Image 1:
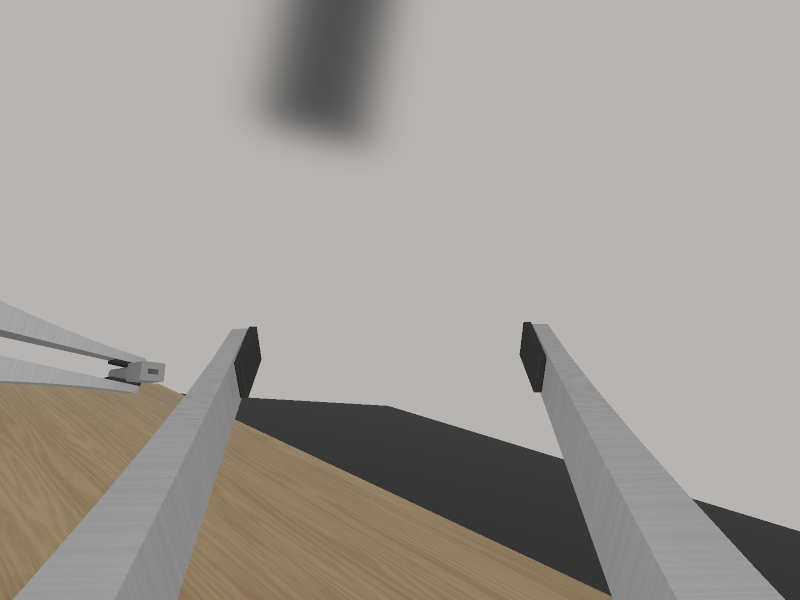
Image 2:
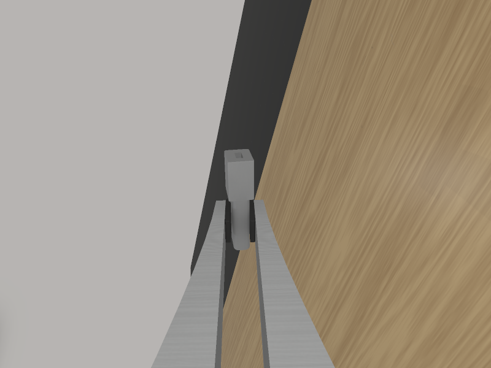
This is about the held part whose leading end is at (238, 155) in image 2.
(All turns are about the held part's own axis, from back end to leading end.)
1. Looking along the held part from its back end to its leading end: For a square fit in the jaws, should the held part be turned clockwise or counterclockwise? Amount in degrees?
7° counterclockwise
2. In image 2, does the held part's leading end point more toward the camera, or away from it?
toward
